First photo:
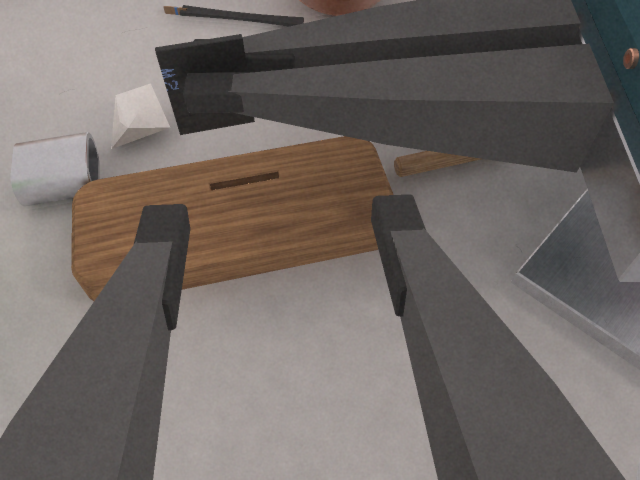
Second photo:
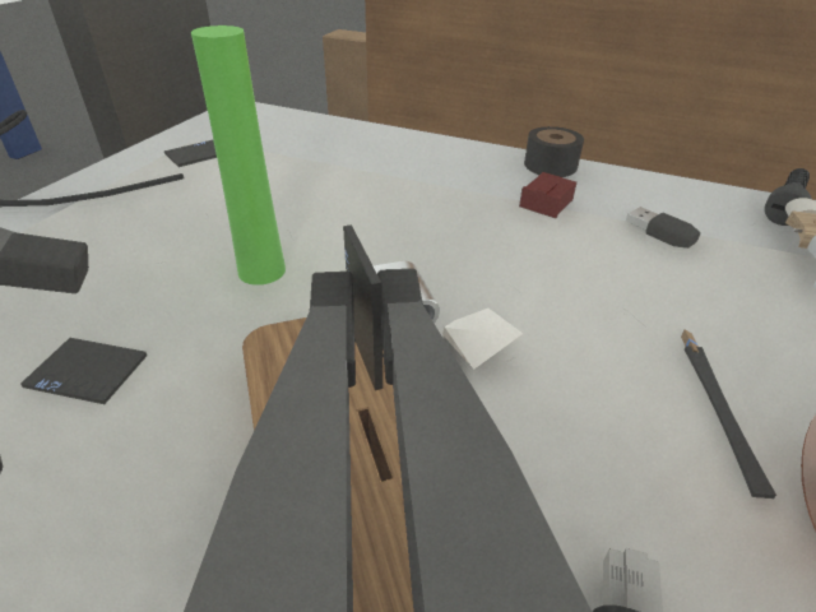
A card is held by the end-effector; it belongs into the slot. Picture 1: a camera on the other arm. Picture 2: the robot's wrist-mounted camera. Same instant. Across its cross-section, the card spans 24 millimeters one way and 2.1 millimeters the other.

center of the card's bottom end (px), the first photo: (217, 126)
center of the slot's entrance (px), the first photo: (244, 180)
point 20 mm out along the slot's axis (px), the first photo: (237, 141)
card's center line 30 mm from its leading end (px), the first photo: (200, 48)
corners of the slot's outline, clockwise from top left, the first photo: (209, 183), (277, 170), (279, 177), (210, 189)
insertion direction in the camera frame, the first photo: [0.00, 0.57, 0.82]
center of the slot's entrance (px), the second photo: (374, 442)
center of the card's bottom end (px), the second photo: (365, 357)
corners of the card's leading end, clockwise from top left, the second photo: (349, 328), (357, 326), (383, 389), (374, 391)
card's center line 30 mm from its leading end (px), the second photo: (361, 259)
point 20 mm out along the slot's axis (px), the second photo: (372, 393)
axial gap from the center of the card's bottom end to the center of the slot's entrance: 28 mm
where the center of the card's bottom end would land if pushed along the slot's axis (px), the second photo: (368, 427)
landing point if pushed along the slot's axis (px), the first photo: (229, 183)
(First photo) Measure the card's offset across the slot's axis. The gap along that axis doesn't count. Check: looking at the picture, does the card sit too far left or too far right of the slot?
Too far left
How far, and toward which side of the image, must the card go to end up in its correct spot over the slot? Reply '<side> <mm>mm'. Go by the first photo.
right 5mm
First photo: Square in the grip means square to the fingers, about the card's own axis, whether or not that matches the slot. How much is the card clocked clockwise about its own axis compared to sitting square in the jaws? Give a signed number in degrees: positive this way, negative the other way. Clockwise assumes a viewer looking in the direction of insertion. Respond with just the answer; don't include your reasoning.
-14
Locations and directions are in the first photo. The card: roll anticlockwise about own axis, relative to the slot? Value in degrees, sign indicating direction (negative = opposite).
1
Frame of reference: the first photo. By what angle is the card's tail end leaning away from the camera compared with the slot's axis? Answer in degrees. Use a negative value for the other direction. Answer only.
0
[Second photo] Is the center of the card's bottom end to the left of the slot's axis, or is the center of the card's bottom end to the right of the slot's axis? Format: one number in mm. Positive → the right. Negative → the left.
-1
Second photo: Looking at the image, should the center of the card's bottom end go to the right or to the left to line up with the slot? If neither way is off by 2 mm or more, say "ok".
ok
